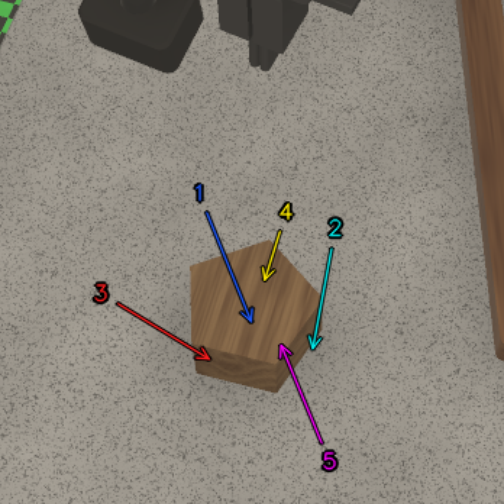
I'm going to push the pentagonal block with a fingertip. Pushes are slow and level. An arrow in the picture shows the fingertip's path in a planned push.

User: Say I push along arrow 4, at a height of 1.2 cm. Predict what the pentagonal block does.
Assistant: It slides along with almost no turn.
